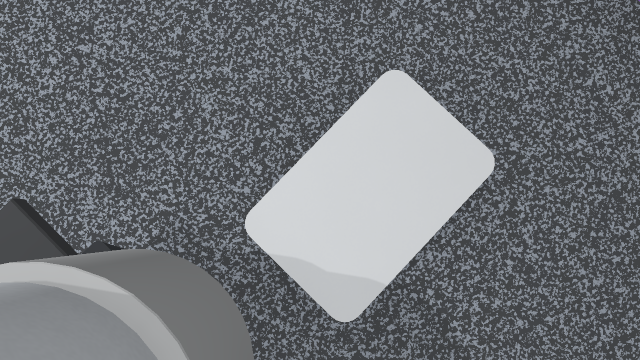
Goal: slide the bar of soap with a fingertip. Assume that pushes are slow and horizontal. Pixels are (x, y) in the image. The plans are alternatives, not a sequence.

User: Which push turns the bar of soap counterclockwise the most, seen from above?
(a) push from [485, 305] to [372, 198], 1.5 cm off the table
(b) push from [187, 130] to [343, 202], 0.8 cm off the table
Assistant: (b)
